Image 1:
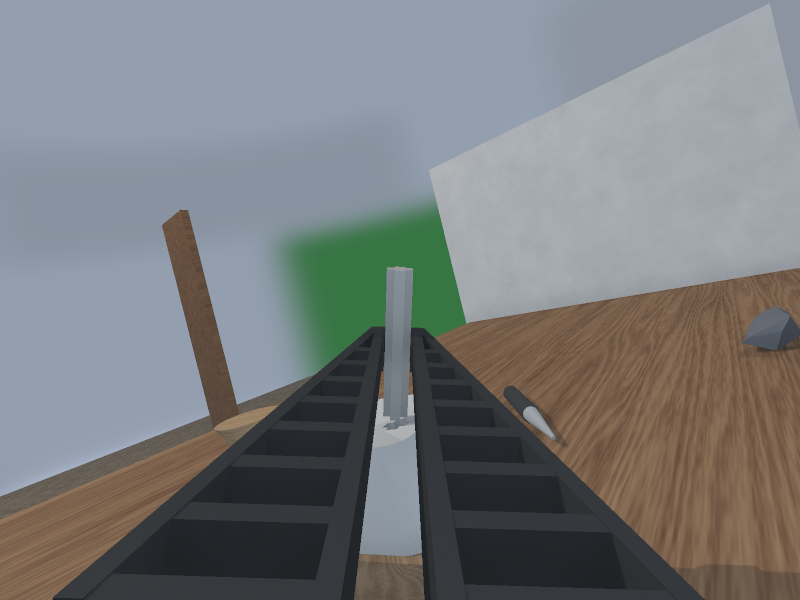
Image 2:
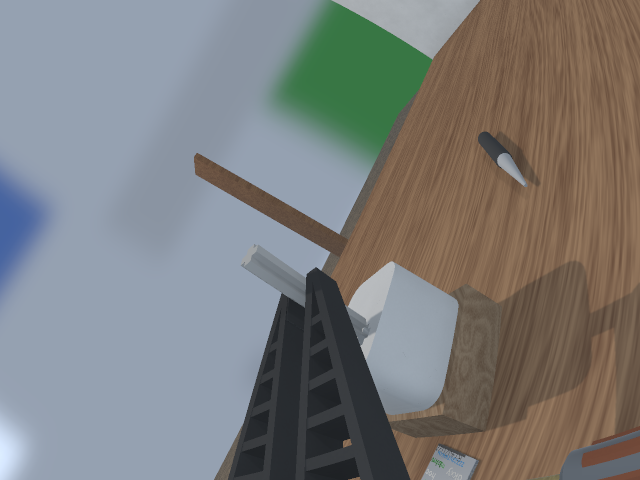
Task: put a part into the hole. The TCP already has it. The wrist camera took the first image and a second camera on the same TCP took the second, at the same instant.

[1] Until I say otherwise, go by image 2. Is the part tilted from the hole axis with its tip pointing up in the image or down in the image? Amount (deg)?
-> Down, 4°

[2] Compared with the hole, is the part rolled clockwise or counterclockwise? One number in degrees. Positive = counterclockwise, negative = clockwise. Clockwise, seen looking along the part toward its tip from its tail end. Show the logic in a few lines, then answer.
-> Across its tip, its midline runs from (349, 332) to (366, 322)
Matched to the hole, that would run from (350, 328) to (366, 326)
So it's rolled about 23° counterclockwise
Answer: 23

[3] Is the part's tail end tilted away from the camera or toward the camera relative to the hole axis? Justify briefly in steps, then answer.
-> If it were straight, the part would be seen about 72° from end-on
It's seen about 52° from end-on
Its tail end leans 72 - 52 = 20° toward the camera, so its tip points away from the camera
Answer: Toward

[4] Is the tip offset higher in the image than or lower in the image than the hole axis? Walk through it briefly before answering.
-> Tip at (357, 327), hole at (363, 335)
Gap along the axis ≈ 3.3 mm
Pushed straight in, it lands at (363, 330)
Its miss has a component of 4.6 px up in the image
Scale that way ≈ 2.19 px/mm
Offset = 4.6 / 2.19 = 2.1 mm
Answer: Higher

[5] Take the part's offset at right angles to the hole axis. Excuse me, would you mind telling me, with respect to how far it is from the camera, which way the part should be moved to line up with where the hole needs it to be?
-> Nearer the camera

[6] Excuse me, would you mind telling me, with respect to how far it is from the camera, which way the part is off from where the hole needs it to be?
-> Too far from the camera

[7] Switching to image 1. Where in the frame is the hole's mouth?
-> (396, 424)

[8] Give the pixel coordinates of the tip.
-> (395, 414)

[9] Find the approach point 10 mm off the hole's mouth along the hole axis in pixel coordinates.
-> (390, 400)

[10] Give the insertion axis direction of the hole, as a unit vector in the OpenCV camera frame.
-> [0.24, 0.97, 0.01]

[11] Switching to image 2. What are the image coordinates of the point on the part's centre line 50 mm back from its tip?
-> (272, 271)

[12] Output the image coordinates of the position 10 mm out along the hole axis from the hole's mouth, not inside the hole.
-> (344, 325)

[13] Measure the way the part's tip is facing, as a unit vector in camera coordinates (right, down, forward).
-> [0.72, 0.55, 0.43]

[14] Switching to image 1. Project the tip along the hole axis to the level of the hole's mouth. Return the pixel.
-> (397, 421)
